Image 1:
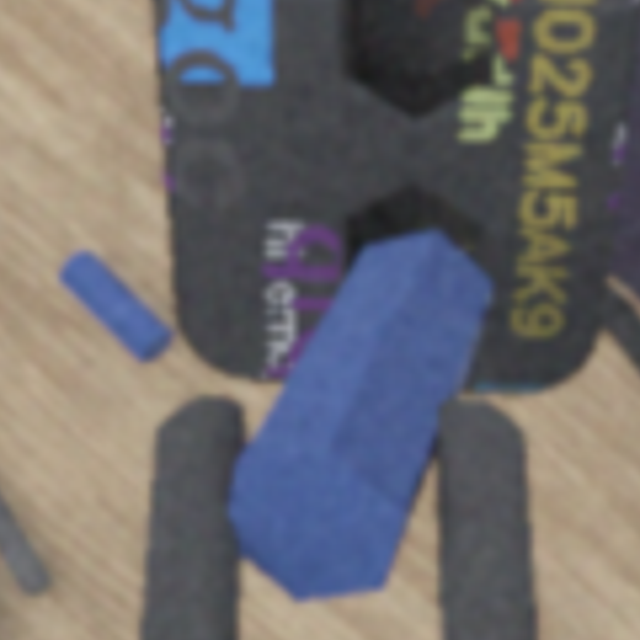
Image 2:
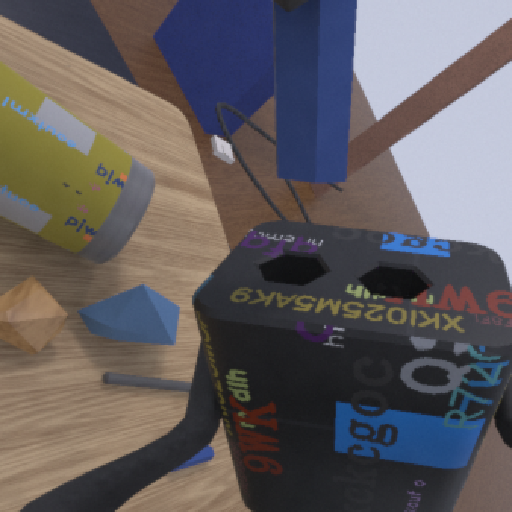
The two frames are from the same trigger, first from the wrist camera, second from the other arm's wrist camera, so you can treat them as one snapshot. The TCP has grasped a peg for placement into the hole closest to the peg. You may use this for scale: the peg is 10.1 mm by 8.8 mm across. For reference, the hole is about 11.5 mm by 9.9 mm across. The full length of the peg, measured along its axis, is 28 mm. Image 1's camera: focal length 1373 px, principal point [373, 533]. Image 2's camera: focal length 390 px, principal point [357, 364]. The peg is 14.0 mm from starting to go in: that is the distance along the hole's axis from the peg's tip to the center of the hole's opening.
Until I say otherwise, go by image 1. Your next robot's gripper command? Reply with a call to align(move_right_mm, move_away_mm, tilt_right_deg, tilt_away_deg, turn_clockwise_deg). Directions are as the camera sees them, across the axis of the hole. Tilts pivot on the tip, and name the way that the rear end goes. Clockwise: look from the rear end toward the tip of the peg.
align(-1.1, 3.7, 9, 0, -10)
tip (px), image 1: [421, 299]
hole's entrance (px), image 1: [410, 260]
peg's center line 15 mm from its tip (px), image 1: [369, 408]
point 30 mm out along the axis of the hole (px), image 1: [385, 472]
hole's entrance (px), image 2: [292, 266]
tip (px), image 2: [310, 177]
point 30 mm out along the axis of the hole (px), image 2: [278, 15]
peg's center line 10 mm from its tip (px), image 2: [312, 86]
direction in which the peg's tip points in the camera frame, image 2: [-0.08, 0.85, 0.53]
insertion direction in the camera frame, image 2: [-0.06, 0.75, 0.66]
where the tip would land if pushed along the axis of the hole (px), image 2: [312, 272]
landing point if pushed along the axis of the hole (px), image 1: [429, 217]
